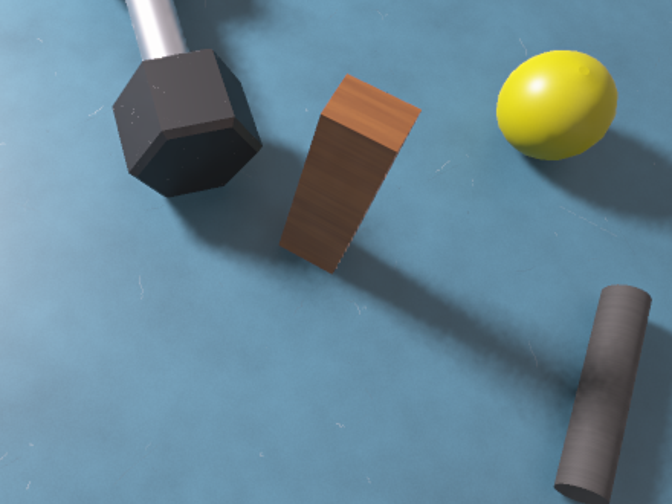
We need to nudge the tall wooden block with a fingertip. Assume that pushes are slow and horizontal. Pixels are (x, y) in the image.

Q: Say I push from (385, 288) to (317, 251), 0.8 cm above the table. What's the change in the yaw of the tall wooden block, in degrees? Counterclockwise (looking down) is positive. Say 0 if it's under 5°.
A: -36
